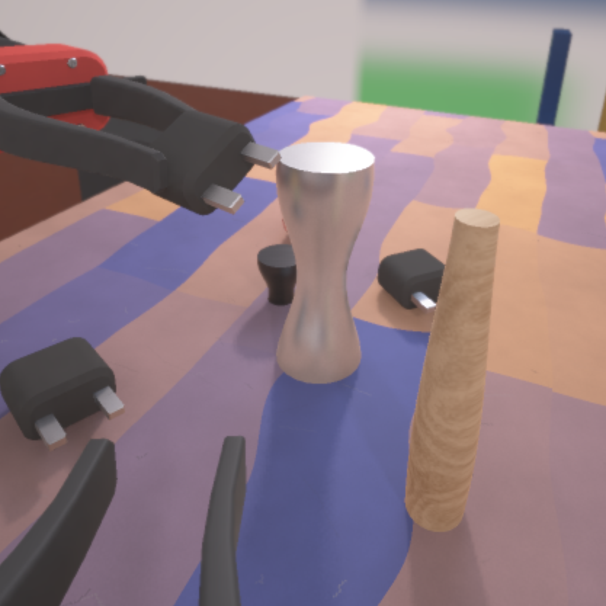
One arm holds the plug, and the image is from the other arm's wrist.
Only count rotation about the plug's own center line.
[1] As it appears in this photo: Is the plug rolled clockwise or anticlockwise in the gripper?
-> Anticlockwise
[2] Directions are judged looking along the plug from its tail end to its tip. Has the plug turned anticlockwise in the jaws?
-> No
